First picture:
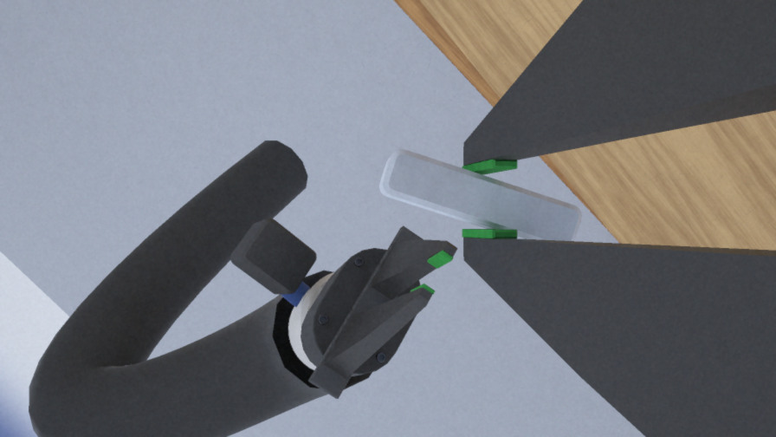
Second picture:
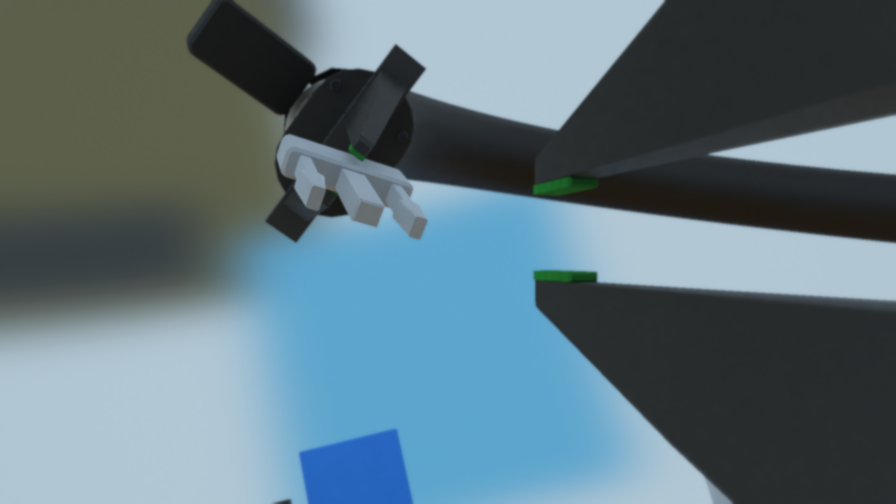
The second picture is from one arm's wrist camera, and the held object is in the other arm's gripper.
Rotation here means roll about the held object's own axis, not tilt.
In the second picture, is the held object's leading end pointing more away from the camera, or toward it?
Toward
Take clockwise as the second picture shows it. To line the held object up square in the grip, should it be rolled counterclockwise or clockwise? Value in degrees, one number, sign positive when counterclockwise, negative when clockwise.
-18
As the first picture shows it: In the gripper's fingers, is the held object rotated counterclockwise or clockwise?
Clockwise
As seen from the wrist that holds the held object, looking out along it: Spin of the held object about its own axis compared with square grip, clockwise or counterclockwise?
Clockwise
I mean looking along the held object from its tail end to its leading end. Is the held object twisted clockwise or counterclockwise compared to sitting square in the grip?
Clockwise
